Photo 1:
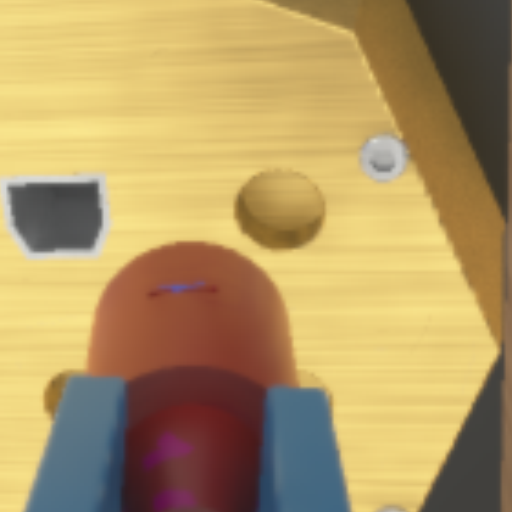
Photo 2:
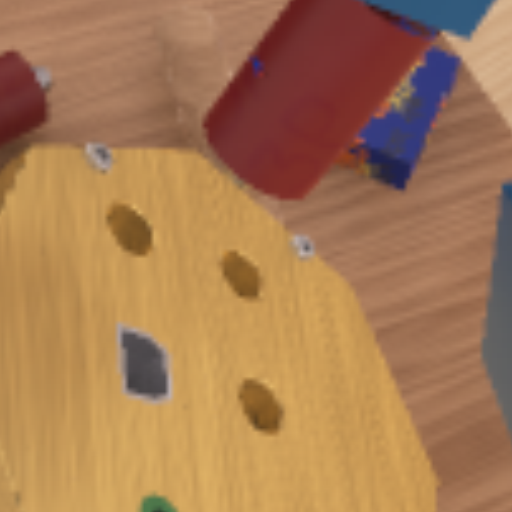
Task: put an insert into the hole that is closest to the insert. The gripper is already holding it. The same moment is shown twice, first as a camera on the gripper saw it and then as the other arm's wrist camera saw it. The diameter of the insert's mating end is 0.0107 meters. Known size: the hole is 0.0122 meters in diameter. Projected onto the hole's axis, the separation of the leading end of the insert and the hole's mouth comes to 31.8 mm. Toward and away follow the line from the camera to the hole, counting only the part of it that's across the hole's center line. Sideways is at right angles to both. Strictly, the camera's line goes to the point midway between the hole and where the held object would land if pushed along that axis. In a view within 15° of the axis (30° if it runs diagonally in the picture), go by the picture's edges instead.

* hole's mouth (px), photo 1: (279, 212)
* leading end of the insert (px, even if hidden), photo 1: (190, 317)
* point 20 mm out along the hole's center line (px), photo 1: (262, 278)
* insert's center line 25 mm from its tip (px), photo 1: (190, 392)
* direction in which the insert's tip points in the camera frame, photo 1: [0.06, -0.44, 0.90]
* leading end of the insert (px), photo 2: (239, 177)
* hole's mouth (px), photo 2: (131, 228)
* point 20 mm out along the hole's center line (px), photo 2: (196, 178)
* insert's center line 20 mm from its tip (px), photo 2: (298, 101)
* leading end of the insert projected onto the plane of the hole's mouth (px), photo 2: (131, 258)
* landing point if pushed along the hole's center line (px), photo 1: (225, 208)

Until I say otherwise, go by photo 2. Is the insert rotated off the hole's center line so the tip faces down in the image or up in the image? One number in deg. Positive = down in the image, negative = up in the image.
13

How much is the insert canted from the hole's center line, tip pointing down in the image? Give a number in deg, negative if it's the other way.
13

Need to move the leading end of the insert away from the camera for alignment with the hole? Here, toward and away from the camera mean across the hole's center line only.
yes

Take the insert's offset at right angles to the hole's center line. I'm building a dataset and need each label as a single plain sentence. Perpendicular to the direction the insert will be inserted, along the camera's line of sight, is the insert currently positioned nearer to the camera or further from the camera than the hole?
It is positioned nearer to the camera.

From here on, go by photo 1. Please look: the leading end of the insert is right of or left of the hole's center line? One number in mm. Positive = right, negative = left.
-7.4
